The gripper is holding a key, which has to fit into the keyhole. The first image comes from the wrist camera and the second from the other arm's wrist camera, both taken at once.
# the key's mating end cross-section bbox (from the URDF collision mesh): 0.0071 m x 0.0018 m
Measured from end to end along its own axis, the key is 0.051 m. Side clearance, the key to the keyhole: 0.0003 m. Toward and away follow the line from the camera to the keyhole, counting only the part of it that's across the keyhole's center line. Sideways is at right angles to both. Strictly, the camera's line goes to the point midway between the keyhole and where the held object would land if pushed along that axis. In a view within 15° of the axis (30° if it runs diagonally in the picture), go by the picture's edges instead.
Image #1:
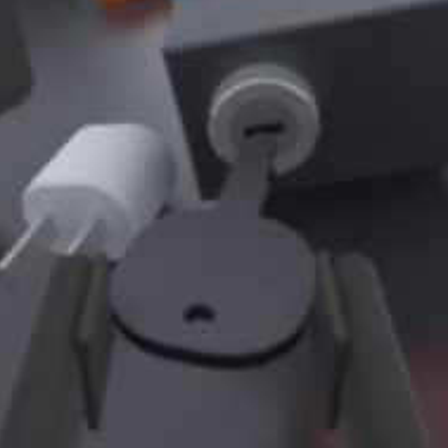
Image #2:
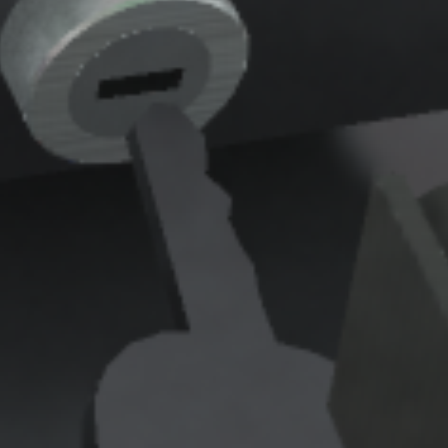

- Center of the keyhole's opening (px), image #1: [264, 130]
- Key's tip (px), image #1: [265, 137]
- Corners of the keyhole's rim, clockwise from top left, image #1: [242, 127], [283, 120], [285, 132], [244, 139]
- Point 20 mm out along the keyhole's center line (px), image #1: [265, 190]
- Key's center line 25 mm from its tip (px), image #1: [235, 222]
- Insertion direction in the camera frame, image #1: [0.05, -0.46, 0.88]
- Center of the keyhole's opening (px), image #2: [139, 83]
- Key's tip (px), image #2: [161, 111]
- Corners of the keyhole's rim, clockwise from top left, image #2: [99, 79], [183, 67], [178, 87], [95, 100]
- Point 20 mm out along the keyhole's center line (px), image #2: [241, 263]
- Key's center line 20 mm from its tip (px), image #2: [217, 301]
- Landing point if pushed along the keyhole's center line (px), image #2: [143, 78]
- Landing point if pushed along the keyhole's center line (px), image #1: [265, 127]
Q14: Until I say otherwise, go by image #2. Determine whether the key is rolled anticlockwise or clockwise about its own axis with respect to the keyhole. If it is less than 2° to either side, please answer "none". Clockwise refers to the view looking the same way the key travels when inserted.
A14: Clockwise
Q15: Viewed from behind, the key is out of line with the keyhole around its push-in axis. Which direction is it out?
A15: Clockwise
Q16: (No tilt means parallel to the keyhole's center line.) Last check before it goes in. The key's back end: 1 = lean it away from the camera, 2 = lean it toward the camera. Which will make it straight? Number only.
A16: 1
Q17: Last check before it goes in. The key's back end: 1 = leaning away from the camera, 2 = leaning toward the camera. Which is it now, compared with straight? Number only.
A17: 2
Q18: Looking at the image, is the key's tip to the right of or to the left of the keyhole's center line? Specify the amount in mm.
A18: 0.5 mm right
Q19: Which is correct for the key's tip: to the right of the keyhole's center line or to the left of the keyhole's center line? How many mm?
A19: 0.5 mm right
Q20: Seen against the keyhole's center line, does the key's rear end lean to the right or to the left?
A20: Left
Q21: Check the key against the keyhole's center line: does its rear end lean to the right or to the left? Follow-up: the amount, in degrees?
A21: 10° left
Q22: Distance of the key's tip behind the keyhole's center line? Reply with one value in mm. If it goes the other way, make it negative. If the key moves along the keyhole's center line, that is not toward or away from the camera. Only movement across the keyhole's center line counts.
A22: -0.3
